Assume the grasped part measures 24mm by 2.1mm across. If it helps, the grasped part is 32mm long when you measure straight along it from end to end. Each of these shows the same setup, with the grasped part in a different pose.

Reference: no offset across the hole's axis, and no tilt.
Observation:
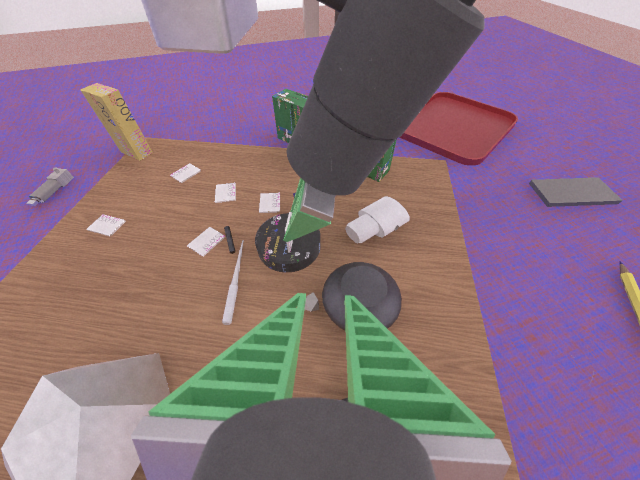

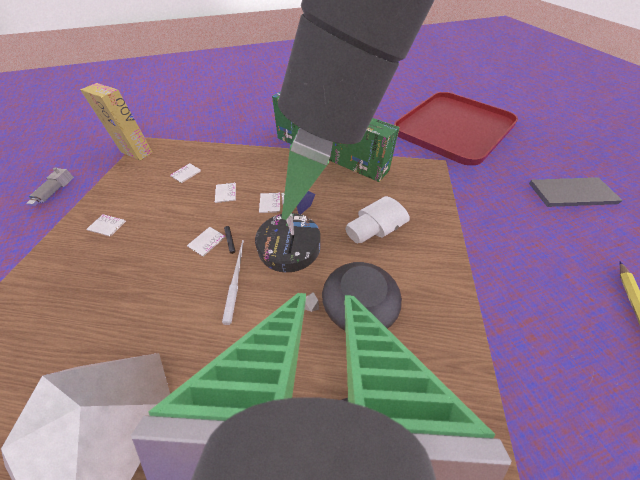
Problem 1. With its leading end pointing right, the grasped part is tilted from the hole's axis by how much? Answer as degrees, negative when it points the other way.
-1
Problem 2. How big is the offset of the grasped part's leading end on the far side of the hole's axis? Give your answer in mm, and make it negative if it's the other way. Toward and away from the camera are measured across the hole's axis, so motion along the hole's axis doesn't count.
0
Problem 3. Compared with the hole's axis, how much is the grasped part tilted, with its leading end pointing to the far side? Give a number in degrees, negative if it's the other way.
+13
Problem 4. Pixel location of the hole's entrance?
[291, 243]
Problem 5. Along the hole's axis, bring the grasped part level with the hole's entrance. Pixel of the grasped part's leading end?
[291, 243]
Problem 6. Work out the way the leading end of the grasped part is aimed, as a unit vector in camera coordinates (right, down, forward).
[-0.05, 0.44, 0.90]

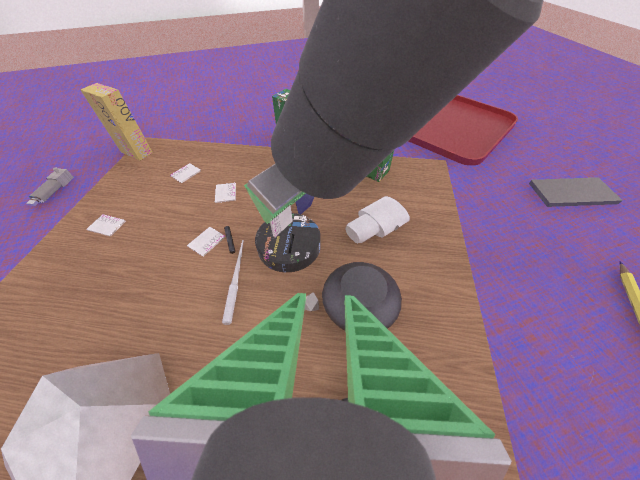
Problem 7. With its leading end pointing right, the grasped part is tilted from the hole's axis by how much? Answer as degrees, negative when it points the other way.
0
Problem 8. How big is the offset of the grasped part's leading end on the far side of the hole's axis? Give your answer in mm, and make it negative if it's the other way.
-2
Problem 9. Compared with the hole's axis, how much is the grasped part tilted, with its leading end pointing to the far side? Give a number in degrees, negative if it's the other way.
+2
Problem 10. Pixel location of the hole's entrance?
[291, 243]
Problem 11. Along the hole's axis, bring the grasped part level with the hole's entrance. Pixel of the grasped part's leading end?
[286, 245]
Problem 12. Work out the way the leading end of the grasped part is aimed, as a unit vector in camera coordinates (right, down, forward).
[0.01, 0.59, 0.80]

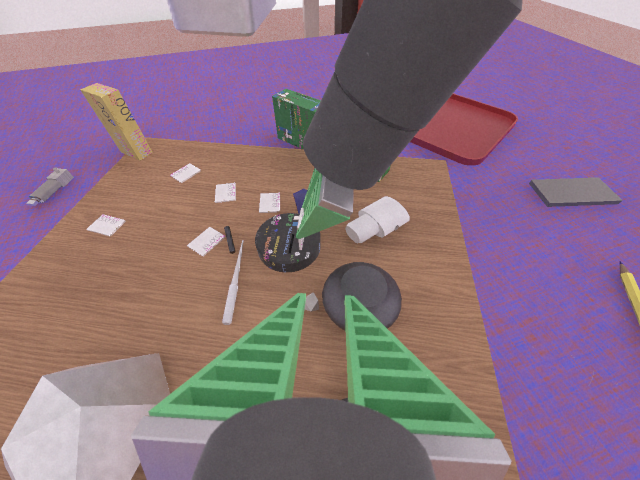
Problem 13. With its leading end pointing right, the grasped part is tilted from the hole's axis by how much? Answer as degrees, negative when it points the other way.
0
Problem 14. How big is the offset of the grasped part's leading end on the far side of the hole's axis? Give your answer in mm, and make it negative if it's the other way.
-4
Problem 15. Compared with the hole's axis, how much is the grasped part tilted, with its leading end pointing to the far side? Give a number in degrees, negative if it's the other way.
0
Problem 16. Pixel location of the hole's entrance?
[291, 243]
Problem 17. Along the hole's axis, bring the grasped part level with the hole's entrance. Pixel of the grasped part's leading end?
[302, 245]
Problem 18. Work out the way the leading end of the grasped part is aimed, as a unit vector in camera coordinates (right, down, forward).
[0.01, 0.62, 0.78]

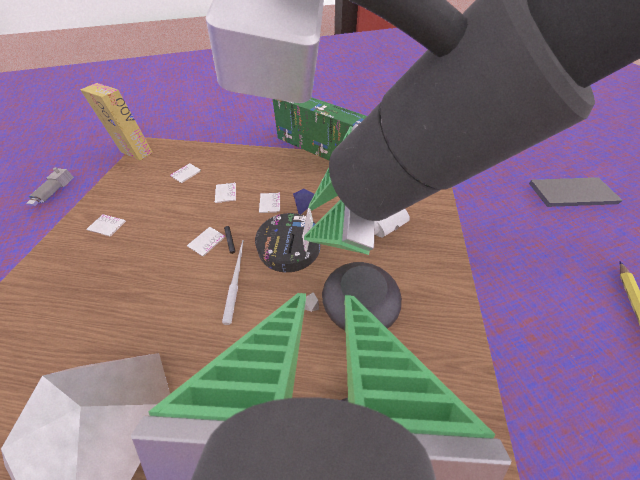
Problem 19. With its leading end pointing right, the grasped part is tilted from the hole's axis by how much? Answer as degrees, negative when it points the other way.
-14
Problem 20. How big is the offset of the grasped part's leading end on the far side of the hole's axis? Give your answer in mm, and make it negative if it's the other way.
-9
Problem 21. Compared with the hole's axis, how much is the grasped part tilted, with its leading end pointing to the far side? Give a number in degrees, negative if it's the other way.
-15
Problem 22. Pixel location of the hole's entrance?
[291, 243]
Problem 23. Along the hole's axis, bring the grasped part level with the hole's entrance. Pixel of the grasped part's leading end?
[305, 249]
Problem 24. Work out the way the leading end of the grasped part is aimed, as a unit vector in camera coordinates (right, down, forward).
[-0.20, 0.80, 0.56]

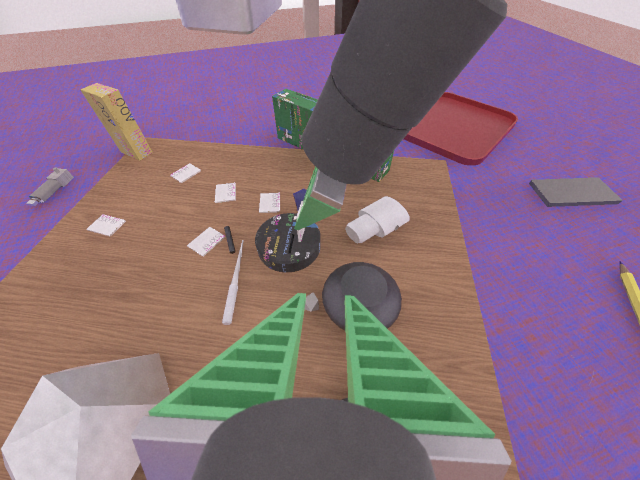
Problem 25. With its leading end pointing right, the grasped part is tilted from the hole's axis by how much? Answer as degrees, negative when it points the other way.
+1
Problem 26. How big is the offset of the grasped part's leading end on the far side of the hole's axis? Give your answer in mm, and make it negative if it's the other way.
+8
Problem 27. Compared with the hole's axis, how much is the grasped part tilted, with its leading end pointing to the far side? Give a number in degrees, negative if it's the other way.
-2
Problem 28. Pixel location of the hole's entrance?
[291, 243]
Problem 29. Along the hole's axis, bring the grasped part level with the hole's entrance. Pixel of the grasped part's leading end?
[302, 236]
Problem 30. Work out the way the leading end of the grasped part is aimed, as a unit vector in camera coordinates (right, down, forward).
[0.03, 0.65, 0.76]
